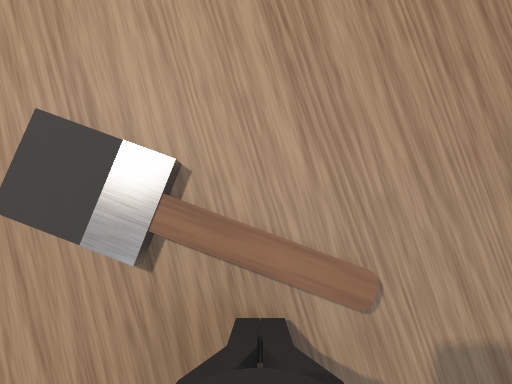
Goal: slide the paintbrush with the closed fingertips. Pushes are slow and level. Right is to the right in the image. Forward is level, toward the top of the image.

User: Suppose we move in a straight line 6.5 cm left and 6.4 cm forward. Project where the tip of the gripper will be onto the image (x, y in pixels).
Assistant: [123, 189]

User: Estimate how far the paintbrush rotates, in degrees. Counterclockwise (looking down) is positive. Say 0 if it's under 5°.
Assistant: 0
